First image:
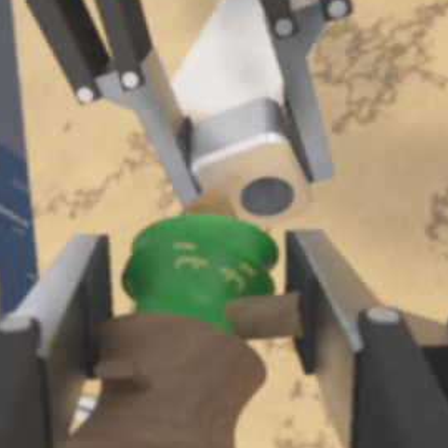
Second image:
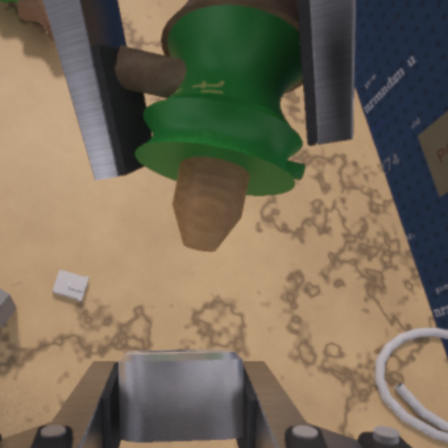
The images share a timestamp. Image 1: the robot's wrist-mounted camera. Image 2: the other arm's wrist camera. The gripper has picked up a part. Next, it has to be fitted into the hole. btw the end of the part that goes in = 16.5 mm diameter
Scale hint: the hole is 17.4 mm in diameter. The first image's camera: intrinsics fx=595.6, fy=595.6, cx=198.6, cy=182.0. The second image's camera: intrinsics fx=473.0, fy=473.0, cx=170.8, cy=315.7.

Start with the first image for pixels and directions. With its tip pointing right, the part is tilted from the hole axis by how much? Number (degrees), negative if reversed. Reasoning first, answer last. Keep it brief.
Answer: Tip at (215, 199)
50 mm back along its center line: (174, 377)
If it were straight, that would be at (225, 371)
The difference has a component of 52.3 px left
At about 4.94 px/mm, that's 52.3 / 4.94 = 10.6 mm
Its tail end leans asin(10.6 / 50) = 12° that way, so its tip points right
So: 12
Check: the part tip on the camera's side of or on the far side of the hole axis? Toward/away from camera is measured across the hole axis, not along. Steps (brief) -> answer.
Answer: The first image: tip at (215, 199), hole at (267, 197)
The second image: tip at (199, 247), hole at (167, 351)
Let g be the gap along the axis, d the offset away from the first image's camera, and s the offset to the right in the first image
s ≈ -14.7 mm
In the first image it looks -1.5 mm out along the axis: 0.69 g + 0.72 d + 0.04 s = -1.5
In the second image it looks 23.8 mm out along the axis: 1.0 g + 0.03 d + 0.01 s = 23.8
Solving: g = 24.7 mm, d = -24.9 mm
So: camera's side
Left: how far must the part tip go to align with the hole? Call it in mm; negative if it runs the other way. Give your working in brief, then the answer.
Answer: Tip at (215, 199), hole at (267, 197)
Gap along the axis ≈ 24.7 mm
Pushed straight in, it lands at (212, 141)
Its miss has a component of 48.4 px left
Scale that way ≈ 3.29 px/mm
Offset = 48.4 / 3.29 = 14.7 mm
So: -14.7
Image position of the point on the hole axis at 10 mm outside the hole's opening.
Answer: (270, 219)
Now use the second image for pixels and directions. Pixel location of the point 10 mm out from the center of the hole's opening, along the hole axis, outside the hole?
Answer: (167, 316)
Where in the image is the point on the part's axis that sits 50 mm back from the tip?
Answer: (240, 42)
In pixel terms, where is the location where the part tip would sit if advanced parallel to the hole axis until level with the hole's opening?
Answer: (201, 353)
